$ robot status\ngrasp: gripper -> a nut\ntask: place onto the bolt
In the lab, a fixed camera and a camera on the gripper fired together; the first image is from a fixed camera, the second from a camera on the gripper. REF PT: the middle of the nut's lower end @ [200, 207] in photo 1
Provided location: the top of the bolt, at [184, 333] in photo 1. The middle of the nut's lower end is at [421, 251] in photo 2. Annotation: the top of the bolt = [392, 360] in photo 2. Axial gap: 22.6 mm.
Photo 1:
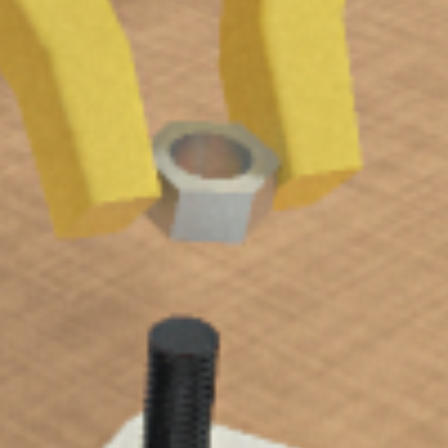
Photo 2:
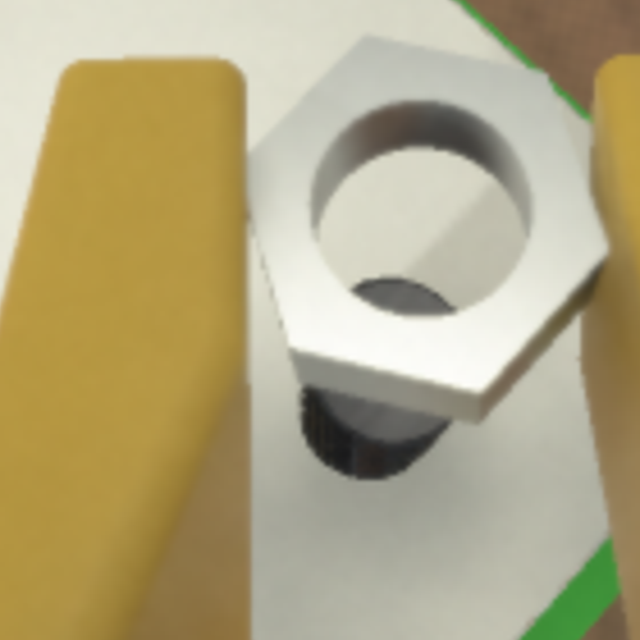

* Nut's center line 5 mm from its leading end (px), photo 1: [206, 177]
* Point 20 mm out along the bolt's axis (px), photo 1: [193, 211]
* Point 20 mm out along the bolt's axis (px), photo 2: [411, 323]
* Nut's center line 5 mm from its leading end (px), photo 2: [421, 225]
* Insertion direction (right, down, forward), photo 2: [0.02, 0.33, 0.94]
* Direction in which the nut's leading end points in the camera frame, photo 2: [0.08, 0.44, 0.90]
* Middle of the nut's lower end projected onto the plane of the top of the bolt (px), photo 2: [398, 301]
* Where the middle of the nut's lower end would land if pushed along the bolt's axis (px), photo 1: [189, 346]
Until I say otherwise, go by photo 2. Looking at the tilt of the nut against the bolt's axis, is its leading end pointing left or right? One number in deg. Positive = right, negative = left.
3
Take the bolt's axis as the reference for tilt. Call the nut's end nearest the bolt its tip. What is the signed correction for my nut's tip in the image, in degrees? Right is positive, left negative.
-3°
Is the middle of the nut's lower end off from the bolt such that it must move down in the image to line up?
Yes
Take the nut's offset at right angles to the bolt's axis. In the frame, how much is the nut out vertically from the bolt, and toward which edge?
3.4 mm, toward the top edge
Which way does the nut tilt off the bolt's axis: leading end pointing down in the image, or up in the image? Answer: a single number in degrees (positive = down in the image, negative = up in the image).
7
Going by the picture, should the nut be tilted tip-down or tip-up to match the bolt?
tip-up
